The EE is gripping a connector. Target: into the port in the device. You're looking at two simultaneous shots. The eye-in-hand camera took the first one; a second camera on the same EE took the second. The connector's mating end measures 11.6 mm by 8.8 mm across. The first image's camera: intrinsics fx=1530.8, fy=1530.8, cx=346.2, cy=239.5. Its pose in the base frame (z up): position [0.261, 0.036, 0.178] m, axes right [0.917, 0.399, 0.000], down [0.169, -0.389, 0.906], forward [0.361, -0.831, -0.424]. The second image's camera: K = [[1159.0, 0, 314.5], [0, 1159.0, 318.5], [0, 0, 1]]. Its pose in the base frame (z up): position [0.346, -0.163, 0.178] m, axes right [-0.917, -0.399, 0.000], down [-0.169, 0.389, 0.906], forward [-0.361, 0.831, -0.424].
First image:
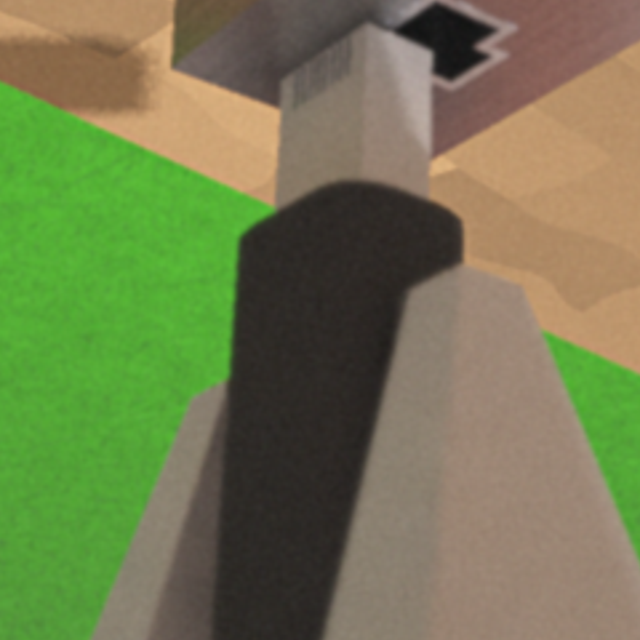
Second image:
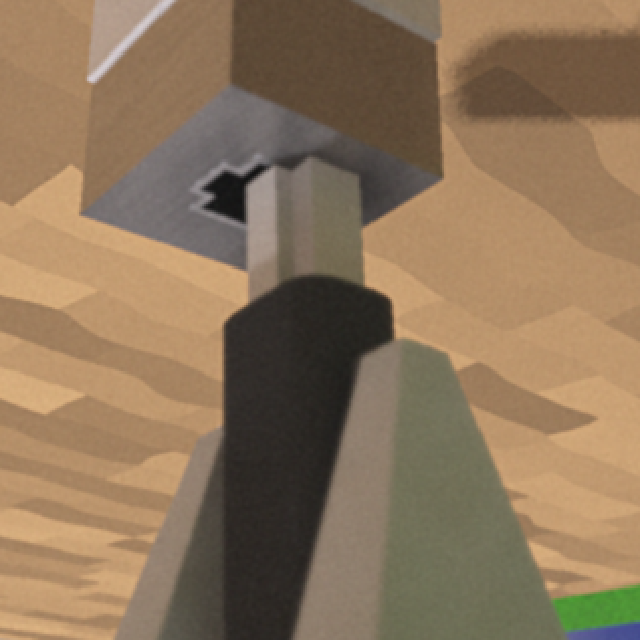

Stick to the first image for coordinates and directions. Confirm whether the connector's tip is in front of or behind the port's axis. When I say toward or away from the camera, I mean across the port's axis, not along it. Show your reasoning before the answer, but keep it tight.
The first image: tip at (355, 63), port at (420, 46)
The second image: tip at (302, 188), port at (254, 195)
Let g be the gap along the axis, d the offset away from the first image's camera, and s the offset to the right in the first image
s ≈ -5.3 mm
In the first image it looks 1.2 mm out along the axis: 0.85 g + 0.53 d + 0.01 s = 1.2
In the second image it looks -0.9 mm out along the axis: 0.86 g - 0.51 d + 0.05 s = -0.9
Solving: g = 0.3 mm, d = 1.8 mm
=> behind
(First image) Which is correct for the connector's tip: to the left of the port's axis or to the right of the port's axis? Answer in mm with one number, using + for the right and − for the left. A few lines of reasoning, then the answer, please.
Tip at (355, 63), port at (420, 46)
Gap along the axis ≈ 0.4 mm
Pushed straight in, it lands at (355, 60)
Its miss has a component of 65.0 px to the left
Scale that way ≈ 12.21 px/mm
Offset = 65.0 / 12.21 = 5.3 mm
=> -5.3
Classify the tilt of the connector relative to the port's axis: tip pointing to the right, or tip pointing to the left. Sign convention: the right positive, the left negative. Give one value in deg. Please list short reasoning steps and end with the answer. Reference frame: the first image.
Tip at (355, 63)
30 mm back along its center line: (342, 411)
If it were straight, that would be at (356, 410)
The difference has a component of 13.9 px to the left
At about 13.48 px/mm, that's 13.9 / 13.48 = 1.0 mm
Its rear end leans asin(1.0 / 30) = 2° that way, so its tip points to the right
=> 2
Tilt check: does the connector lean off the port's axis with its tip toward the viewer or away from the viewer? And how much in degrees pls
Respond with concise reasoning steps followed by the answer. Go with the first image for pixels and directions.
Tip at (355, 63)
30 mm back along its center line: (342, 411)
If it were straight, that would be at (356, 410)
The difference has a component of 0.8 px away from the viewer
At about 4.36 px/mm, that's 0.8 / 4.36 = 0.2 mm
Its rear end leans asin(0.2 / 30) = 0° that way
=> 0°
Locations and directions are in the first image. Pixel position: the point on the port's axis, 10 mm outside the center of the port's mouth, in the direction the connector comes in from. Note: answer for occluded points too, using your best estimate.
(422, 155)
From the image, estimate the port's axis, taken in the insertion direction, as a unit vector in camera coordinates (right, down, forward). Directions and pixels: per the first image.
[0.00, -0.91, 0.42]
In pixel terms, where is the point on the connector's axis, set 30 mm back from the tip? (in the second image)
(311, 449)
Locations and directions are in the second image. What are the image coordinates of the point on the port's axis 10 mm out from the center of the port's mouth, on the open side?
(252, 275)
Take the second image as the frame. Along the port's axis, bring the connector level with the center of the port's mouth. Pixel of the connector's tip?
(302, 185)
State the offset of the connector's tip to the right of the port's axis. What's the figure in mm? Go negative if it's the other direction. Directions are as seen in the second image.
5.2
